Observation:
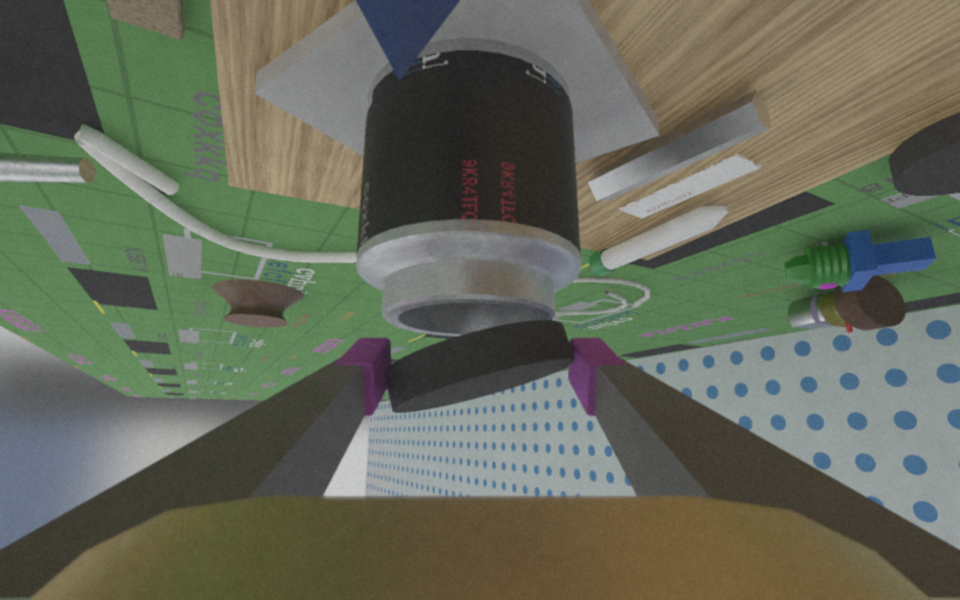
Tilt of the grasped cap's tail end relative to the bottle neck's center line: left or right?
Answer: Right
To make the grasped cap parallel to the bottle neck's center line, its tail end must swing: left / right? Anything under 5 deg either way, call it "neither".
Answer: Left
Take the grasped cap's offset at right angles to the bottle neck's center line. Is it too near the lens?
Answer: No
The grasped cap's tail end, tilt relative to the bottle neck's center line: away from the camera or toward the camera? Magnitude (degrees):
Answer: Toward, 2 deg
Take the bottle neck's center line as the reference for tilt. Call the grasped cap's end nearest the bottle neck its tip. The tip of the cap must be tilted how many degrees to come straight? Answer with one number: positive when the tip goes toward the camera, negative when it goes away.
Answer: +2°
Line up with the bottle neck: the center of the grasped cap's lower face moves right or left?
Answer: Left
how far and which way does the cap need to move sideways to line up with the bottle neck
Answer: 2 mm left
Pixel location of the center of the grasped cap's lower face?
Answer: (475, 351)
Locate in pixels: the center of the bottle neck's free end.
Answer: (468, 320)
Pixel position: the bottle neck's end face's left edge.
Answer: (386, 320)
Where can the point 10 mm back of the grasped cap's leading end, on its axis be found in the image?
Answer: (483, 383)
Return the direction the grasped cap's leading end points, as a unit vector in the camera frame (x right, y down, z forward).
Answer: [-0.26, -0.93, 0.27]
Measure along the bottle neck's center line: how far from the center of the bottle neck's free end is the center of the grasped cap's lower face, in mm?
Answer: 9 mm
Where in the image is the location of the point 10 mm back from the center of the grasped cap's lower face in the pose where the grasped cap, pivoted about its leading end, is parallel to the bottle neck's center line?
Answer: (474, 385)
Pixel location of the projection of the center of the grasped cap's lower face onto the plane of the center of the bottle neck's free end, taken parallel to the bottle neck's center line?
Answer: (475, 322)
